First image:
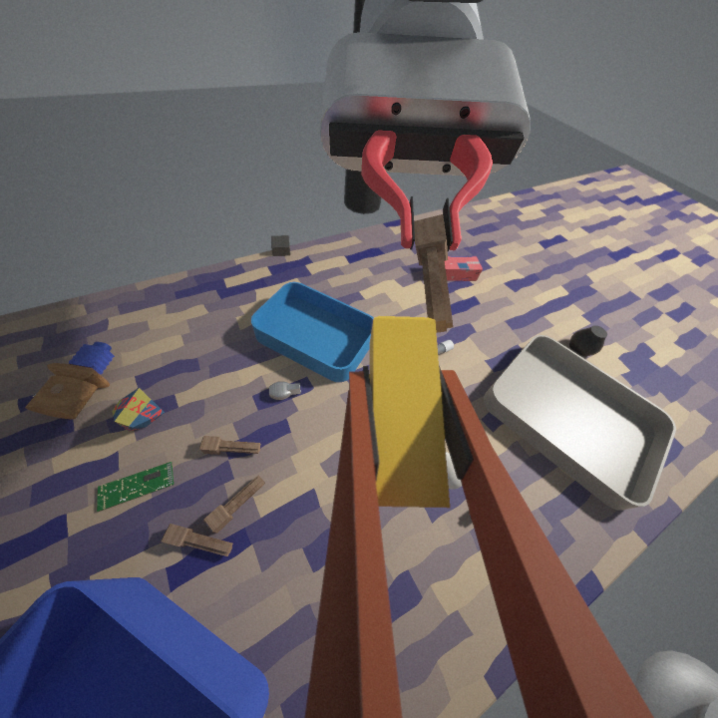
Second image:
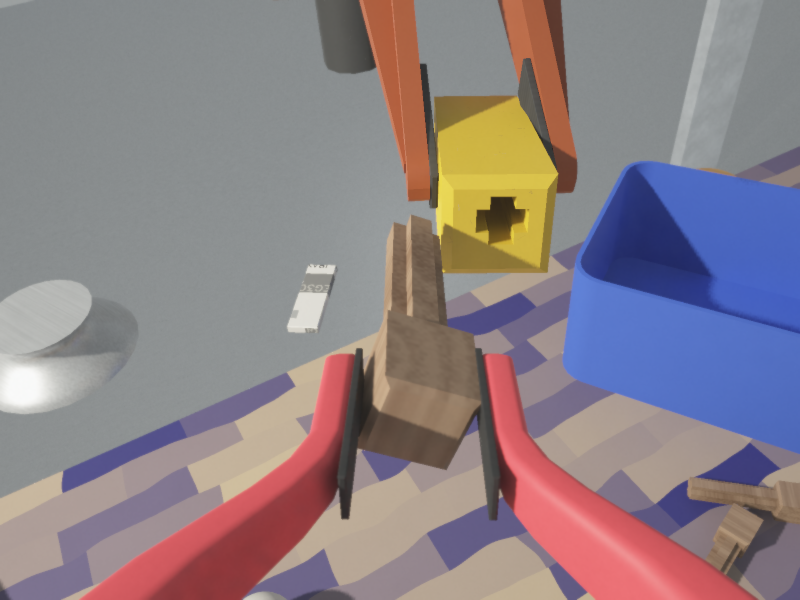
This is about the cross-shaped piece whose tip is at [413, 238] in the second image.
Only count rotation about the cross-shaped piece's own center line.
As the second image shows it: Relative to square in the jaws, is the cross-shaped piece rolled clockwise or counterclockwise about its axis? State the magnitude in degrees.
20° clockwise
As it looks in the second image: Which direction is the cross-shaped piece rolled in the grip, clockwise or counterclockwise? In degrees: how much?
20° clockwise
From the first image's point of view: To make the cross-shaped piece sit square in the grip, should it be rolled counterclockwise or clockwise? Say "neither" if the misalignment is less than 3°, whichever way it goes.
Clockwise
